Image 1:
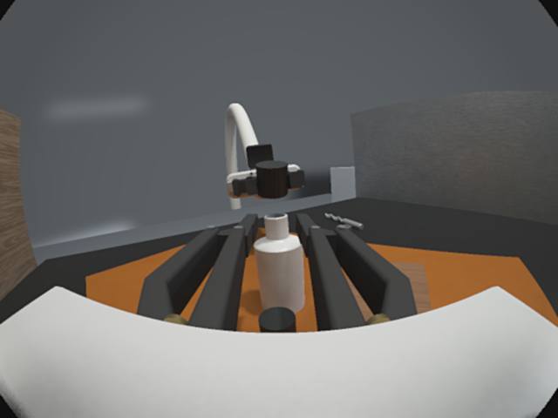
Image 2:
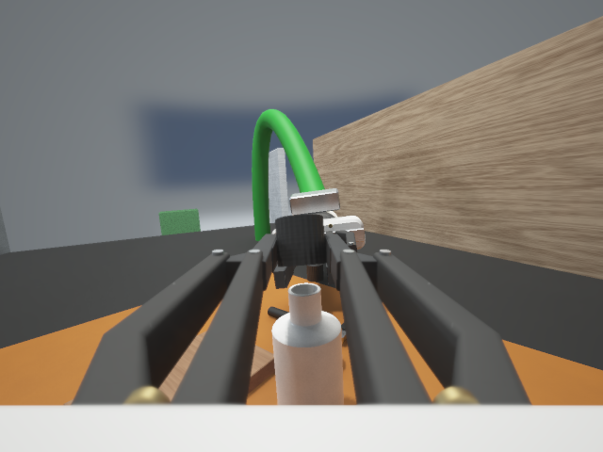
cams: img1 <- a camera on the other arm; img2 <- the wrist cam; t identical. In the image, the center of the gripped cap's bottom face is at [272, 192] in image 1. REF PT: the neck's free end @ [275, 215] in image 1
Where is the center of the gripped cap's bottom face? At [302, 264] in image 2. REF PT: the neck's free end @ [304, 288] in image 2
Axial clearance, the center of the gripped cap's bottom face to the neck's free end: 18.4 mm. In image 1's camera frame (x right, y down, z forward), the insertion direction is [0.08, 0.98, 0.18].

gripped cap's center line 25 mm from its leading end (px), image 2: [299, 220]
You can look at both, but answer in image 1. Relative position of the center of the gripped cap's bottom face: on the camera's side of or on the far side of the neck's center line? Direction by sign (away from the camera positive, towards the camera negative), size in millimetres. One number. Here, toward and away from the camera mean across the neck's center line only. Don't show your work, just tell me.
10.7
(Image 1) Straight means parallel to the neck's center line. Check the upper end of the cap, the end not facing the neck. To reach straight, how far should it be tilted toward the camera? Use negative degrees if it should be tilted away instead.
-15.7°
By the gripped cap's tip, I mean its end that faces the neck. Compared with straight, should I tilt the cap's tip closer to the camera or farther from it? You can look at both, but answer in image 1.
Closer to the camera.
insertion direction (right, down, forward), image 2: [0.06, 0.99, 0.15]
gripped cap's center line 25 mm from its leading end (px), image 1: [271, 165]
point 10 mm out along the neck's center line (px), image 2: [303, 273]
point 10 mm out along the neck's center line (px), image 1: [274, 204]
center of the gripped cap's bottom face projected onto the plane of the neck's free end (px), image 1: [274, 213]
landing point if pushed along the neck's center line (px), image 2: [304, 296]
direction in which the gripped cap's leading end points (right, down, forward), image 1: [0.02, 0.90, 0.44]
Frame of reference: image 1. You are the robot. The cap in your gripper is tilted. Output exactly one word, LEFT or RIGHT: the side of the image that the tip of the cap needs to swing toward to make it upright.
RIGHT
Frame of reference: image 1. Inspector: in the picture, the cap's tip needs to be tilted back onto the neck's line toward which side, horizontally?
Right
